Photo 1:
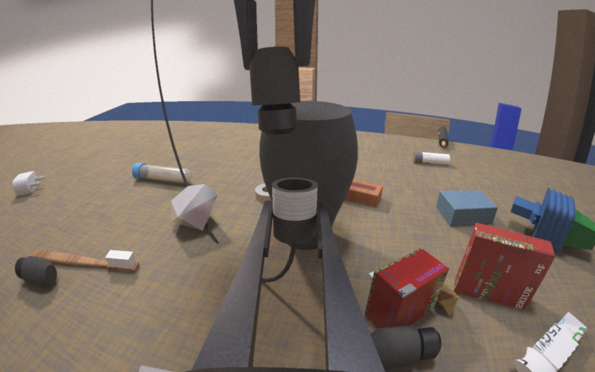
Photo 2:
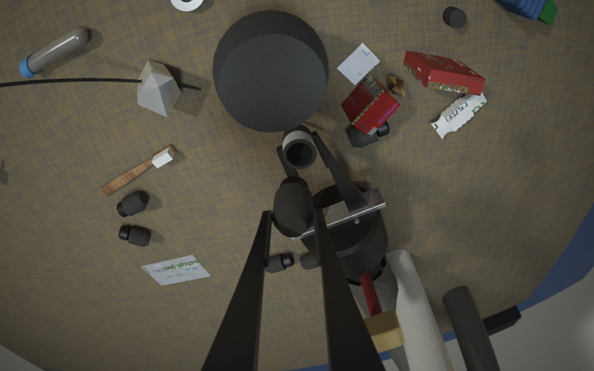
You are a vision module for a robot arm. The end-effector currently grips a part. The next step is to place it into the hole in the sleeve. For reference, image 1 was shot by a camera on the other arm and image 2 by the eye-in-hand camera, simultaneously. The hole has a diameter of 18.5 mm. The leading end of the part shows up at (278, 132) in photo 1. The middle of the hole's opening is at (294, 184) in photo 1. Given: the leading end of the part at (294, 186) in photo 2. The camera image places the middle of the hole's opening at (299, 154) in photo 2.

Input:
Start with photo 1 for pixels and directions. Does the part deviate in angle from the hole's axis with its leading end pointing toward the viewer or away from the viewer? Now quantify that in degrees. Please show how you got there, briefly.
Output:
If it were straight, the part would be seen about 81° from end-on
It's seen about 83° from end-on
Its back end leans 83 - 81 = 2° away from the viewer, so its leading end points toward the viewer
Answer: toward, 2 degrees
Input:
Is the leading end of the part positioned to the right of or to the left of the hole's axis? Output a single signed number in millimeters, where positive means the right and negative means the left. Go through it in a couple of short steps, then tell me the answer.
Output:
Leading end at (278, 132), hole at (294, 184)
Gap along the axis ≈ 27.4 mm
Pushed straight in, it lands at (278, 187)
Its miss has a component of 16.2 px to the left
Scale that way ≈ 1.98 px/mm
Offset = 16.2 / 1.98 = 8.2 mm
Answer: -8.2
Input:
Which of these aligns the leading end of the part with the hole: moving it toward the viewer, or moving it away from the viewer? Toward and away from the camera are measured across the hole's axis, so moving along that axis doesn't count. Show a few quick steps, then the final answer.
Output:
Photo 1: leading end at (278, 132), hole at (294, 184)
Photo 2: leading end at (294, 186), hole at (299, 154)
Let g be the gap along the axis, d the offset away from photo 1's camera, and s the offset to the right in photo 1
s ≈ -8.2 mm
In photo 1 it looks 24.3 mm out along the axis: 0.95 g + 0.31 d + 0.01 s = 24.3
In photo 2 it looks 19.3 mm out along the axis: 0.45 g - 0.84 d - 0.3 s = 19.3
Solving: g = 27.4 mm, d = -5.4 mm
Answer: away
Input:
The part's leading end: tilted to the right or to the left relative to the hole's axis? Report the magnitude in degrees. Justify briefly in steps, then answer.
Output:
Leading end at (278, 132)
30 mm back along its center line: (274, 69)
If it were straight, that would be at (278, 69)
The difference has a component of 4.2 px to the left
At about 2.17 px/mm, that's 4.2 / 2.17 = 1.9 mm
Its back end leans asin(1.9 / 30) = 4° that way, so its leading end points to the right
Answer: right, 4 degrees
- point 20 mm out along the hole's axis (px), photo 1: (295, 146)
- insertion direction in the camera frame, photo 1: [-0.01, 0.95, 0.32]
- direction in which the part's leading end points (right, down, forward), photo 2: [0.02, -0.54, 0.84]
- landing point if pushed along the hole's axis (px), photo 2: (292, 165)
